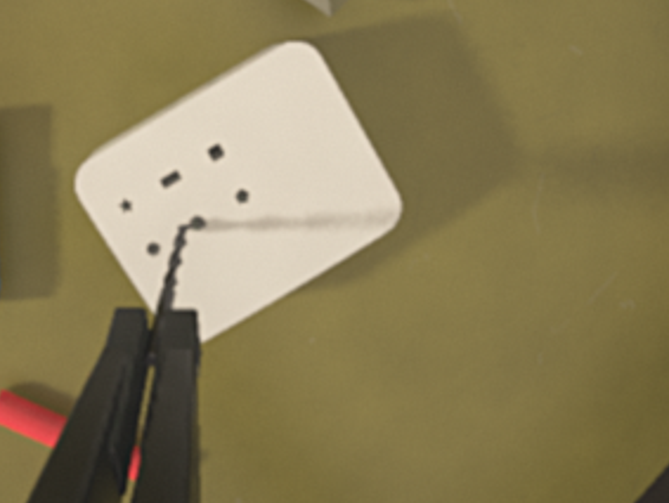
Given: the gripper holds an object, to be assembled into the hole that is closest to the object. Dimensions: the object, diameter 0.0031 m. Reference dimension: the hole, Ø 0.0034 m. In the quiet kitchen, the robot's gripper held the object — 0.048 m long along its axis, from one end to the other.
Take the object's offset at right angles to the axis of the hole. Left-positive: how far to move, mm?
-3.0 mm

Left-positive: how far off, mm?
3.0 mm

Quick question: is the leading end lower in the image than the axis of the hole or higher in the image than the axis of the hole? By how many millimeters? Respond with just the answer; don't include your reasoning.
0.7 mm lower

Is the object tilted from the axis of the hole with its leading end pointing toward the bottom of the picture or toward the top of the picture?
up

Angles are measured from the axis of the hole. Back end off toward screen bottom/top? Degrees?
Toward screen bottom, 16°

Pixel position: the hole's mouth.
[197, 223]

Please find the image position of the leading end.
[184, 226]

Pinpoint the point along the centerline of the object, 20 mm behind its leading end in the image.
[172, 274]

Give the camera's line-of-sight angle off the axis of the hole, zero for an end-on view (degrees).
13

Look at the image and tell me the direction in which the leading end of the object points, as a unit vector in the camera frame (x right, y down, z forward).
[-0.01, -0.33, 0.94]

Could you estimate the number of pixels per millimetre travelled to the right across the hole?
4.4

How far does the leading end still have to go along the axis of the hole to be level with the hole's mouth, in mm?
Unclear from nearly end-on: probably 0 to 6 mm. A look from the side would help.

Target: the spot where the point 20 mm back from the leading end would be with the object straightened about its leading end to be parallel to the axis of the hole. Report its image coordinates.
[185, 249]

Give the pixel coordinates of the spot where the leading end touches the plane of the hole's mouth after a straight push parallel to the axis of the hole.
[184, 226]
